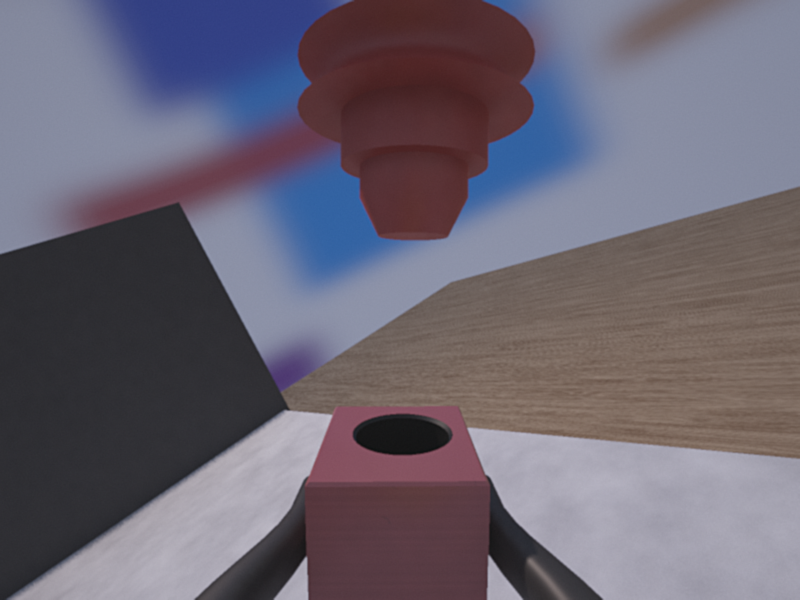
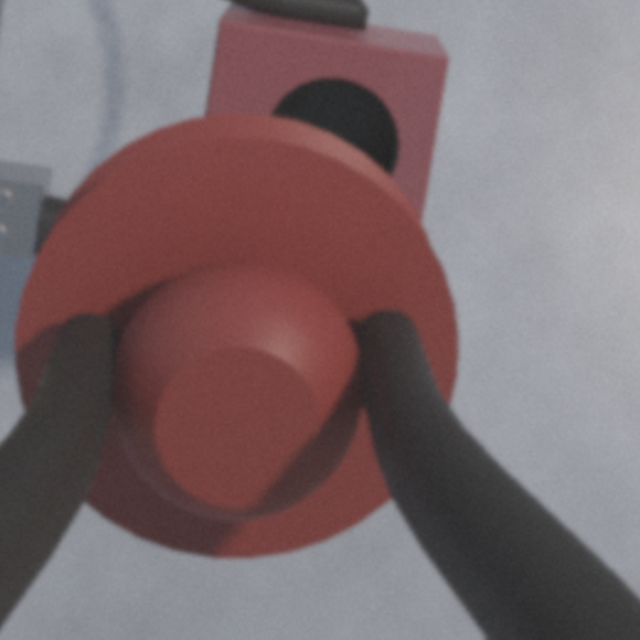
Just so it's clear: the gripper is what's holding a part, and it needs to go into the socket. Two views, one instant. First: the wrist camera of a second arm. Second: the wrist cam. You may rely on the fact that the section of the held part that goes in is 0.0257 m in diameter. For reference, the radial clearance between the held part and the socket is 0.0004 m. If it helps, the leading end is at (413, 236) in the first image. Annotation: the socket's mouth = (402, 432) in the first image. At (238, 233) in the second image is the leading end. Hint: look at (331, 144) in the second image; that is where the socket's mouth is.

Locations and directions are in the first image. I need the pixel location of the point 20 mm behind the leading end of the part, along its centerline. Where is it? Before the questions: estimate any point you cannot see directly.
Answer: (414, 151)
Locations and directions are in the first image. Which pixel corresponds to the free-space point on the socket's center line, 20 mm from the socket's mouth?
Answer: (402, 363)
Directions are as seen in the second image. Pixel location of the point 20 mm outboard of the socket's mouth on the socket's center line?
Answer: (331, 172)
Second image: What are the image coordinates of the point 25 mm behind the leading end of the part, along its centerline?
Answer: (238, 301)
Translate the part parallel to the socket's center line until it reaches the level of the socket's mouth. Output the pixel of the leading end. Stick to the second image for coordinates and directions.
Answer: (261, 144)
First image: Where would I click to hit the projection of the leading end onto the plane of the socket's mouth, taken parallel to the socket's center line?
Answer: (412, 456)
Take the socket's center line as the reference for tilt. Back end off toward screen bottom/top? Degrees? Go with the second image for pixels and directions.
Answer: Toward screen bottom, 2°
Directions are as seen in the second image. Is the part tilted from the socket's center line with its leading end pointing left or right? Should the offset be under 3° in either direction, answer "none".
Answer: Left
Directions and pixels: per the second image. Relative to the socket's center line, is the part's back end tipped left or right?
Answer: Right
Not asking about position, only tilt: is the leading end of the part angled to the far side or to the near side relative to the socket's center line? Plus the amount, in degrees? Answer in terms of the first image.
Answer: Near side, 5°
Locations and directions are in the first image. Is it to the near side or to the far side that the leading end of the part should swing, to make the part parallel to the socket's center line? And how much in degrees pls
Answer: Far side, 5°
